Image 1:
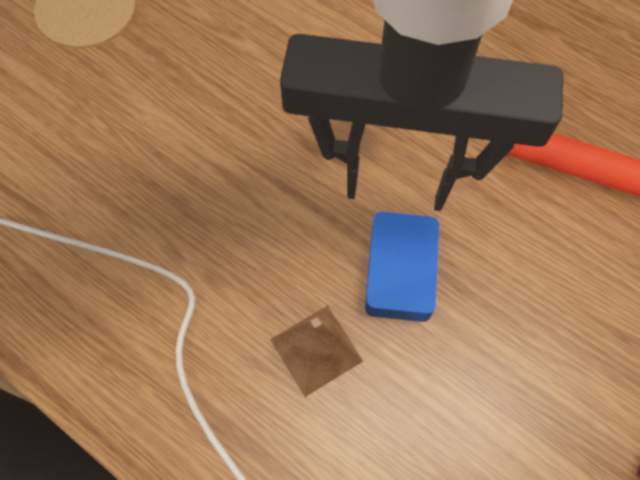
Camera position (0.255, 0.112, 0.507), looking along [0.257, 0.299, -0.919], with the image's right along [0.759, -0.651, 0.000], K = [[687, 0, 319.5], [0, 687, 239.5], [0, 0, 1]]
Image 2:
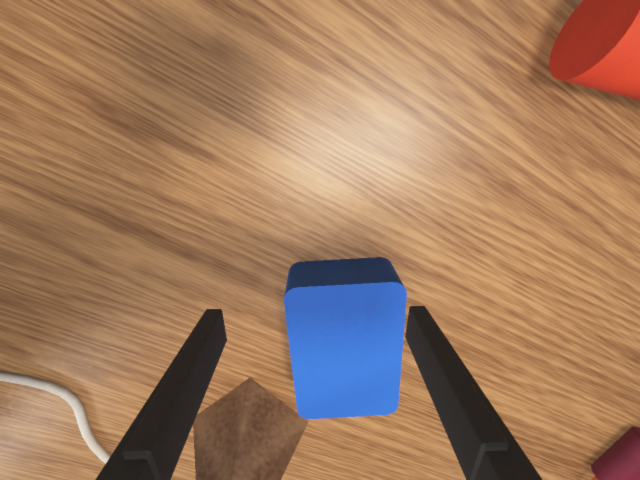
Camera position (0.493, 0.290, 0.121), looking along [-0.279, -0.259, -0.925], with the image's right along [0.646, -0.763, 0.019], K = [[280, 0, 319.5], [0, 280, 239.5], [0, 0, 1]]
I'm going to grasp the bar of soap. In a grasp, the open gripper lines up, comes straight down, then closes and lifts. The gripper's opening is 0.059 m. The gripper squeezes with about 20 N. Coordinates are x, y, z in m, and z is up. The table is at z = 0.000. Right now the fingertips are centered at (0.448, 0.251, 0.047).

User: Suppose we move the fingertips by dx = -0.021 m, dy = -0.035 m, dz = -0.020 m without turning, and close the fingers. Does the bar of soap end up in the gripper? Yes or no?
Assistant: No

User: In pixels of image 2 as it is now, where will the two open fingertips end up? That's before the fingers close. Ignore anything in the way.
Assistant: (280, 364) and (412, 361)

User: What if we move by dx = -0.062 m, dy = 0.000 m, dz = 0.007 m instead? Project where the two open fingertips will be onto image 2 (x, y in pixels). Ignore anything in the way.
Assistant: (124, 445) and (288, 441)

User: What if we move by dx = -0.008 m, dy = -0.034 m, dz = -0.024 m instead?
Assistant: (297, 339) and (430, 337)
